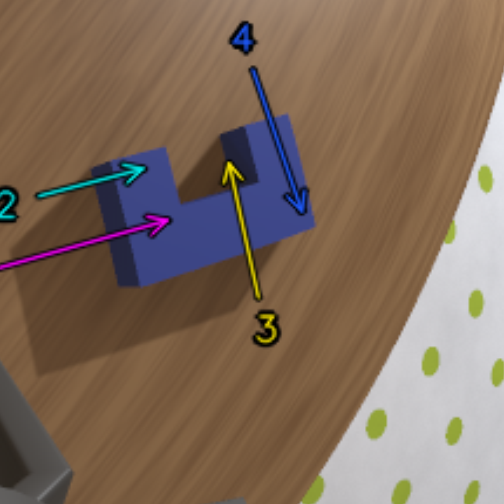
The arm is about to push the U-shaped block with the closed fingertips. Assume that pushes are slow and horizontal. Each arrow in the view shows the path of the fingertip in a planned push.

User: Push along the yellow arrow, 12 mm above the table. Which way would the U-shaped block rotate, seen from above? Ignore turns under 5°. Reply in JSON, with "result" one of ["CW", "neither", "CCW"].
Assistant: {"result": "CCW"}
